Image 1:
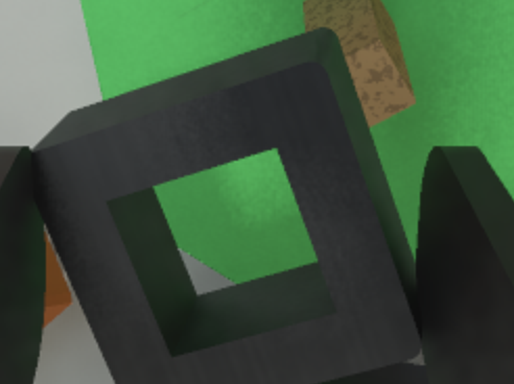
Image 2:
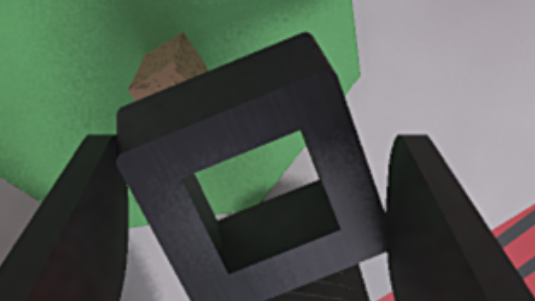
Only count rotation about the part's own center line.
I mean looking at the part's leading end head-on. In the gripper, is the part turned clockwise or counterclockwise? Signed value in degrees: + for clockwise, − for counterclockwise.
20.5
